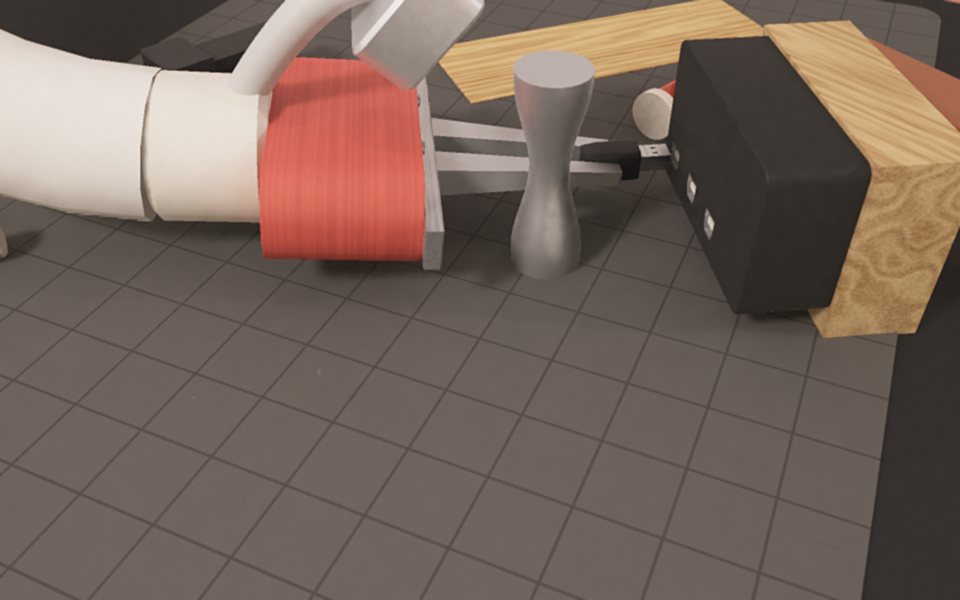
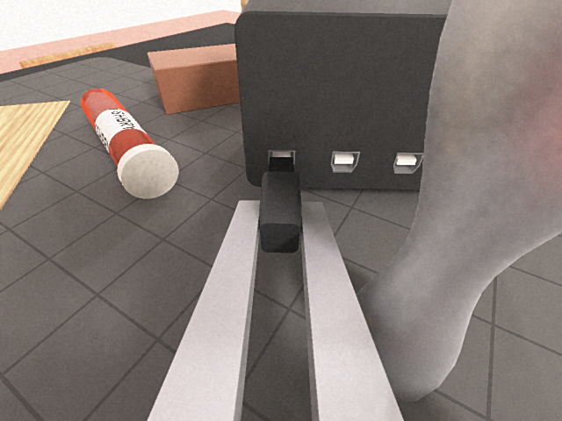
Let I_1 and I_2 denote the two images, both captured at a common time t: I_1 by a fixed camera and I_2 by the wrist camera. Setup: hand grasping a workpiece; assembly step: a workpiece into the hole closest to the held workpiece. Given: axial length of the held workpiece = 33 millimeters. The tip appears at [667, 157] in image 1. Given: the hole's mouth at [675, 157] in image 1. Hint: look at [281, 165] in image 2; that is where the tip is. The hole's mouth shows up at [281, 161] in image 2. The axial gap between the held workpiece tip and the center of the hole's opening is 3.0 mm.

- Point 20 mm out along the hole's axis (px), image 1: [624, 160]
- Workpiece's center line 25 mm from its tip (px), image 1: [603, 161]
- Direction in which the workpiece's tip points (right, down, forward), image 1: [0.99, -0.07, 0.08]
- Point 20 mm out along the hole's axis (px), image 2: [280, 197]
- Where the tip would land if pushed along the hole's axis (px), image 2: [281, 160]
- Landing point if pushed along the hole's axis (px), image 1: [675, 157]
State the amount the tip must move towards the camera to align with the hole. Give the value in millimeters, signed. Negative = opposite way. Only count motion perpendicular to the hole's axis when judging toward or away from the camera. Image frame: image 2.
-0.1
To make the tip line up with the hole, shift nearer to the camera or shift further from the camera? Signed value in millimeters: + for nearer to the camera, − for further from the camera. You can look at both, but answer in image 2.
-0.1
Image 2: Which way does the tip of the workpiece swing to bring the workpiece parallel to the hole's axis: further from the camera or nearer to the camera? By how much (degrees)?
0°
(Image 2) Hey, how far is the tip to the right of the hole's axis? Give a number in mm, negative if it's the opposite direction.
0.0
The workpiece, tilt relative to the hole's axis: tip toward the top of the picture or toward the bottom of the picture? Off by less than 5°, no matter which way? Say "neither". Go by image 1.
neither
